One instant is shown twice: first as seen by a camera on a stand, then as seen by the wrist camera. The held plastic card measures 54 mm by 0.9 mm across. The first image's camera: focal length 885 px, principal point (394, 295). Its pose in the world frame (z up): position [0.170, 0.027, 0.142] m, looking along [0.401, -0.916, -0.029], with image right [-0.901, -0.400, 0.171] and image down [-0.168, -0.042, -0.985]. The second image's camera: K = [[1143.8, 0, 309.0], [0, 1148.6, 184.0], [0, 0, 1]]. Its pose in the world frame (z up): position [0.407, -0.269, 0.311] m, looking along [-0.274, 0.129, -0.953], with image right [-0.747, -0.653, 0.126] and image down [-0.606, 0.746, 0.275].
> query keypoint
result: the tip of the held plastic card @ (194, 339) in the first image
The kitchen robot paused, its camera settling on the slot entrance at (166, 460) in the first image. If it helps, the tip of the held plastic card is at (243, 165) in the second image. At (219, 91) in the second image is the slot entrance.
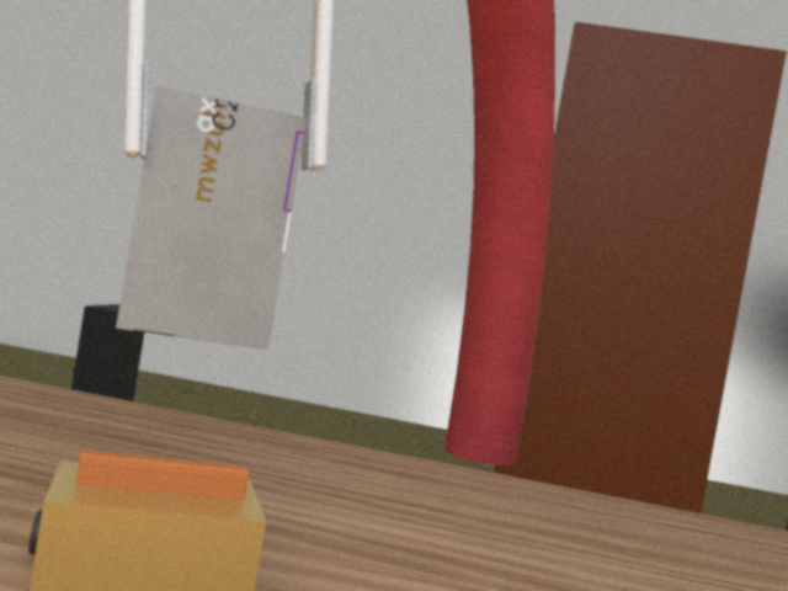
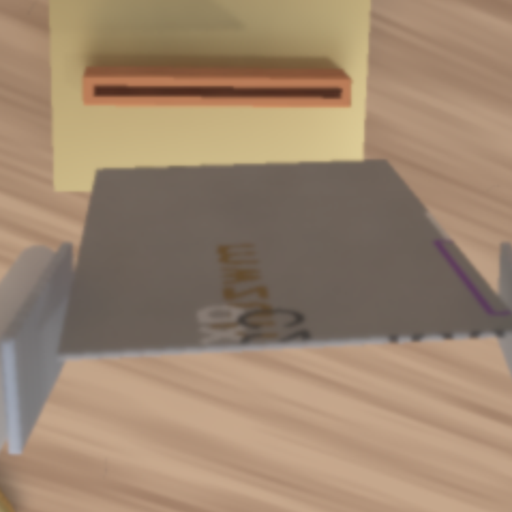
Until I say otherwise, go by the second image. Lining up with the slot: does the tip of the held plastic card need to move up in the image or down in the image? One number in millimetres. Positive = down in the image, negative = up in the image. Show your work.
Tip at (243, 165), slot at (219, 91)
Gap along the axis ≈ 46.0 mm
Pushed straight in, it lands at (228, 112)
Its miss has a component of 20.8 px down in the image
Scale that way ≈ 4.4 px/mm
Offset = 20.8 / 4.4 = 4.7 mm
Answer: -4.7
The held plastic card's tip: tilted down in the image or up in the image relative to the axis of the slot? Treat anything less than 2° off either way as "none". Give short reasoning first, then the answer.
Tip at (243, 165)
50 mm back along its center line: (268, 248)
If it were straight, that would be at (267, 255)
The difference has a component of 7.3 px up in the image
At about 6.56 px/mm, that's 7.3 / 6.56 = 1.1 mm
Its rear end leans asin(1.1 / 50) = 1° that way, so its tip points down in the image
Answer: none
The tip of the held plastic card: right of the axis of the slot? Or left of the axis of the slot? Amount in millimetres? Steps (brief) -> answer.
Tip at (243, 165), slot at (219, 91)
Gap along the axis ≈ 46.0 mm
Pushed straight in, it lands at (228, 112)
Its miss has a component of 9.1 px right
Scale that way ≈ 4.47 px/mm
Offset = 9.1 / 4.47 = 2.0 mm
Answer: right, 2.0 mm
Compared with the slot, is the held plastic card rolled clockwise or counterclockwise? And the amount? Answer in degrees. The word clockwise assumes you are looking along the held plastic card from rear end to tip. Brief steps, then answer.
Across its tip, its midline runs from (104, 170) to (378, 161)
Matched to the slot, that would run from (103, 165) to (378, 165)
So it's rolled about 2° counterclockwise
Answer: counterclockwise, 2°
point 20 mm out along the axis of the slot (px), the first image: (175, 406)
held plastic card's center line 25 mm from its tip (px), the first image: (205, 270)
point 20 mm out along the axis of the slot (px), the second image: (224, 111)
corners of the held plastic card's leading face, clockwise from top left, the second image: (103, 168), (378, 158), (378, 163), (104, 172)
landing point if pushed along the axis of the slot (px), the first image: (173, 464)
